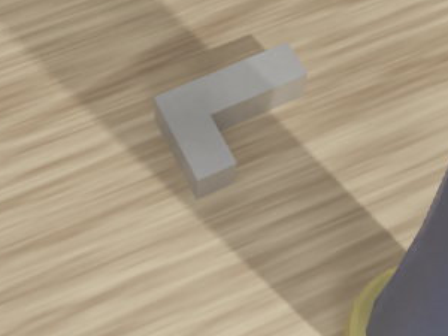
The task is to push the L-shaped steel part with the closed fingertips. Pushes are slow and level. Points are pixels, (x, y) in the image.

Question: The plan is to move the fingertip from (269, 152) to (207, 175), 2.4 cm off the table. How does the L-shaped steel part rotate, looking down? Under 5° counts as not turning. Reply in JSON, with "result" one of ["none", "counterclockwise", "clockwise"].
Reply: {"result": "clockwise"}
